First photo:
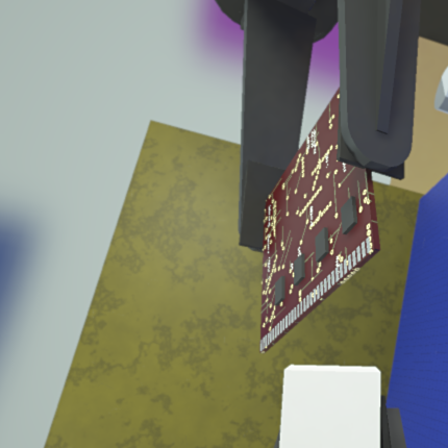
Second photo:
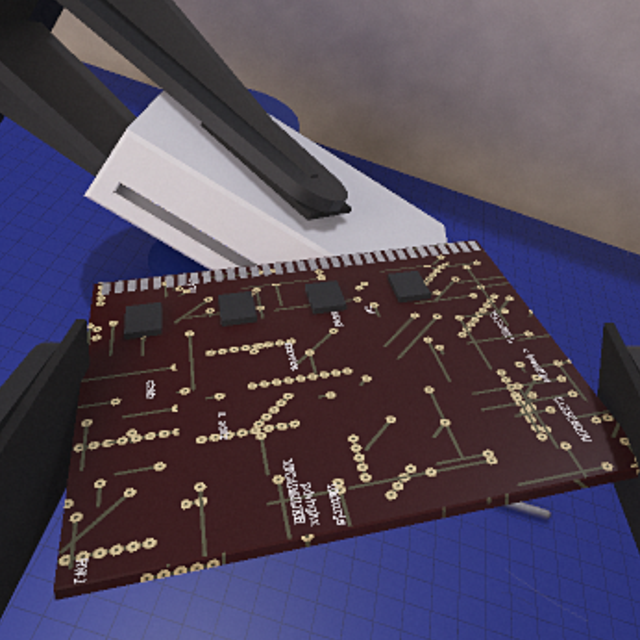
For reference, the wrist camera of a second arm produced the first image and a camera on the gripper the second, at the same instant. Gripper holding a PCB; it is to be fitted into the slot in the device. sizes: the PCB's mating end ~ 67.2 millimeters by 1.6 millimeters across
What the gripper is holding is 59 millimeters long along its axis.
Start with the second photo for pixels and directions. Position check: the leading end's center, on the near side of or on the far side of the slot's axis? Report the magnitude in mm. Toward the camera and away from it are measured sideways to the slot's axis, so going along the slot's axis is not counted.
12.8 mm to the near side

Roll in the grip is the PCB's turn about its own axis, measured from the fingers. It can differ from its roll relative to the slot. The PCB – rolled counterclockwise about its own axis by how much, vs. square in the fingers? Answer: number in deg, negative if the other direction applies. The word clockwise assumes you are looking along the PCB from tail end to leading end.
-0.3

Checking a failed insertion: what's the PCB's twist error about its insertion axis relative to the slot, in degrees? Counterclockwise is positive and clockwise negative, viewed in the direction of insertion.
33.2°

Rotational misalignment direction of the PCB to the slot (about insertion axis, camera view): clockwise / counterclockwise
counterclockwise

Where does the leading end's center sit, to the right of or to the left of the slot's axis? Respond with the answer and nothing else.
Right

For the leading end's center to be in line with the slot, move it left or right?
Left

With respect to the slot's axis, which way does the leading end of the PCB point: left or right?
Left

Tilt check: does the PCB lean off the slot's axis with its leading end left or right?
Left

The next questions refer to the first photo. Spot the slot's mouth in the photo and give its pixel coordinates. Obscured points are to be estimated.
(358, 376)

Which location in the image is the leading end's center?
(308, 312)

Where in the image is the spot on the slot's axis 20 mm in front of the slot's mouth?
(360, 297)

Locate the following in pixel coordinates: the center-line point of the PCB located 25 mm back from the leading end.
(306, 232)

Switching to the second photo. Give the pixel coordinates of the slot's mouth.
(267, 278)

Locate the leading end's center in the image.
(297, 264)

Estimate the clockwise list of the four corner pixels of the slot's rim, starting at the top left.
(123, 185), (409, 357), (403, 365), (116, 194)

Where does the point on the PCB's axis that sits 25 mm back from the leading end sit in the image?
(324, 347)

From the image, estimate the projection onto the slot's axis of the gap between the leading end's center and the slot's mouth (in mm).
15.9

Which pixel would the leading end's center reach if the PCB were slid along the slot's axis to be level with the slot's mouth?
(305, 225)

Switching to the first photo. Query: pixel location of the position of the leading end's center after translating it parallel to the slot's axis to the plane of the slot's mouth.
(304, 375)
